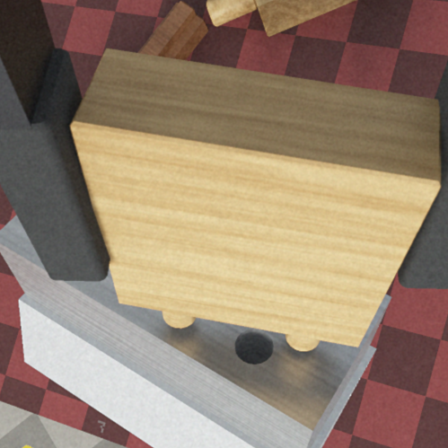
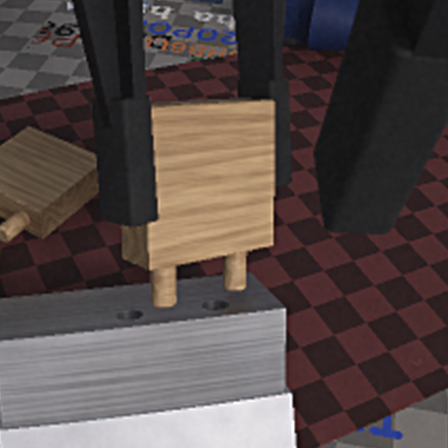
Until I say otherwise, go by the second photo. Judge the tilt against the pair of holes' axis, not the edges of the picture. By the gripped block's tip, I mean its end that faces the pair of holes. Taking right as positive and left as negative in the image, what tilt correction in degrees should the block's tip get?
2°
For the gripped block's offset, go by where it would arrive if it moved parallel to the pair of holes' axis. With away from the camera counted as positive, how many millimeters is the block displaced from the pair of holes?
3.4 mm
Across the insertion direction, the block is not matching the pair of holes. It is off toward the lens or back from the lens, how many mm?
Back from the lens, 3.4 mm.
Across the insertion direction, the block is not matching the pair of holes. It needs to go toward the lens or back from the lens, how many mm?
Toward the lens, 3.4 mm.
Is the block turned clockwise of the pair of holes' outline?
No.
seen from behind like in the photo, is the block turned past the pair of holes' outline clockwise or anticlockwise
anticlockwise
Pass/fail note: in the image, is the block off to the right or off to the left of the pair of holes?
Off to the right
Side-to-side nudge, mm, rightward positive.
-8.8 mm
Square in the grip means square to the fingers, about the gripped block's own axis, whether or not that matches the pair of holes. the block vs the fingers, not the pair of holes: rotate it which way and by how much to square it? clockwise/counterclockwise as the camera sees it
counterclockwise, 9°
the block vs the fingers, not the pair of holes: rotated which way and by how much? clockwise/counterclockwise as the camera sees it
clockwise, 9°
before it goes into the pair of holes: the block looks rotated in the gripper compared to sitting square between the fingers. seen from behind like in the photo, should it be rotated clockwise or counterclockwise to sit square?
counterclockwise
